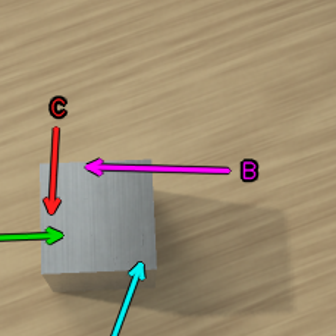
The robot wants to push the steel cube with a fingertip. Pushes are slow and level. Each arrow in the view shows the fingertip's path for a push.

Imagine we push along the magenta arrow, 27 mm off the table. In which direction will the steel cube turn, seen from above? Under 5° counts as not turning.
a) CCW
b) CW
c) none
a
